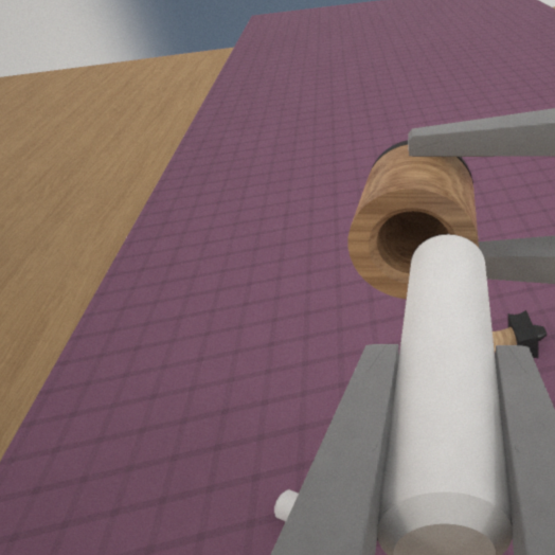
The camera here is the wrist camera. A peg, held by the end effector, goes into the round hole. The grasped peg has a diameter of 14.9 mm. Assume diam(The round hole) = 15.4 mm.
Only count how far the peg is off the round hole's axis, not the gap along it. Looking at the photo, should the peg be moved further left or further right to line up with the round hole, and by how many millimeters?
Further left, 7 mm

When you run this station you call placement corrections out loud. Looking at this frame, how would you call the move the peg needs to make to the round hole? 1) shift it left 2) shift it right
1

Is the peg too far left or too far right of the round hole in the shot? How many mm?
Right, 7 mm

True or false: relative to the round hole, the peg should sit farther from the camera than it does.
False

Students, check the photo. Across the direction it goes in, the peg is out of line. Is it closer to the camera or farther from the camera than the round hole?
Farther

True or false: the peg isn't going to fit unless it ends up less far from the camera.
True
